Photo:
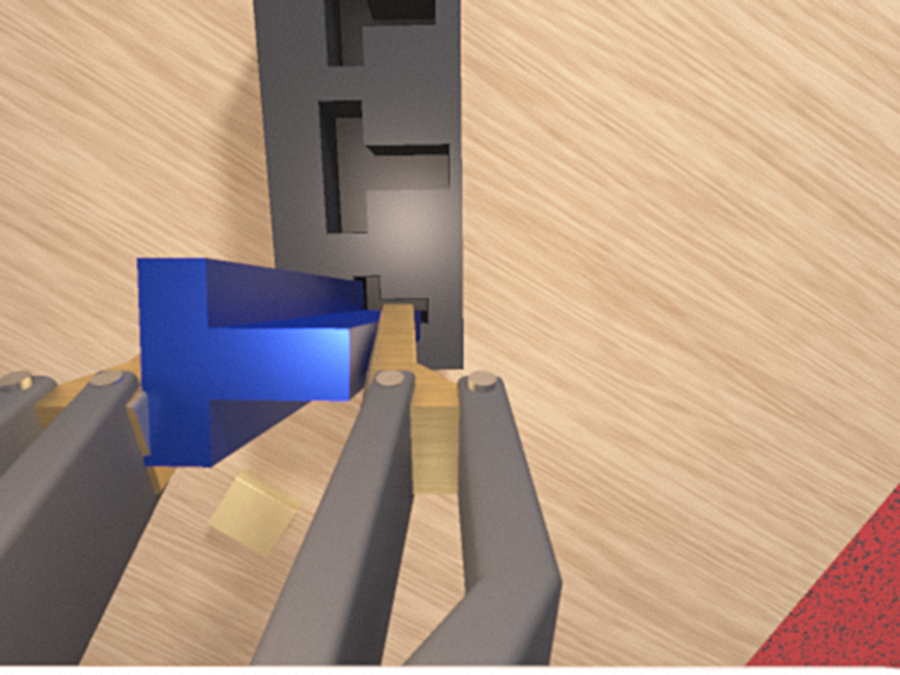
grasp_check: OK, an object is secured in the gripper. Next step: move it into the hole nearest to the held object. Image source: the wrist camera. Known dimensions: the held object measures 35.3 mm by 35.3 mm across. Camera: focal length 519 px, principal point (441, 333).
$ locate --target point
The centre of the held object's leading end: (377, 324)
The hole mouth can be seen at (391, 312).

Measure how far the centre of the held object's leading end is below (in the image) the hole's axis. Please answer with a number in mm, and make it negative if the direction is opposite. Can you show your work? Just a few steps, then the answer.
Leading end at (377, 324), hole at (391, 312)
Gap along the axis ≈ 46.2 mm
Pushed straight in, it lands at (388, 307)
Its miss has a component of 5.3 px toward the top of the picture
Scale that way ≈ 1.98 px/mm
Offset = 5.3 / 1.98 = 2.7 mm
Final answer: -2.7

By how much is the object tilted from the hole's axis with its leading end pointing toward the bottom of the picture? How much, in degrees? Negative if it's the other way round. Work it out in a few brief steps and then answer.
Leading end at (377, 324)
50 mm back along its center line: (350, 333)
If it were straight, that would be at (358, 355)
The difference has a component of 21.7 px toward the top of the picture
At about 3.08 px/mm, that's 21.7 / 3.08 = 7.0 mm
Its rear end leans asin(7.0 / 50) = 8° that way, so its leading end points toward the bottom of the picture
Final answer: 8

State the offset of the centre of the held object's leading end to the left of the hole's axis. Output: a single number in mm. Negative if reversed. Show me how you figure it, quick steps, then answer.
Leading end at (377, 324), hole at (391, 312)
Gap along the axis ≈ 46.2 mm
Pushed straight in, it lands at (388, 307)
Its miss has a component of 2.5 px left
Scale that way ≈ 2.0 px/mm
Offset = 2.5 / 2.0 = 1.2 mm
Final answer: 1.2

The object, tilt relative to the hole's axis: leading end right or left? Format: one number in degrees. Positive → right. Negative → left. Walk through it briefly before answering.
Leading end at (377, 324)
50 mm back along its center line: (350, 333)
If it were straight, that would be at (358, 355)
The difference has a component of 8.0 px left
At about 3.16 px/mm, that's 8.0 / 3.16 = 2.5 mm
Its rear end leans asin(2.5 / 50) = 3° that way, so its leading end points right
Final answer: 3

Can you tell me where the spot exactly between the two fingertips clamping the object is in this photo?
(308, 341)

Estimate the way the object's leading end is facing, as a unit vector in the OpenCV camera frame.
[0.05, -0.07, 1.00]

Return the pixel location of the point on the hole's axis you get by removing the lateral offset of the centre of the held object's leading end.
(380, 331)
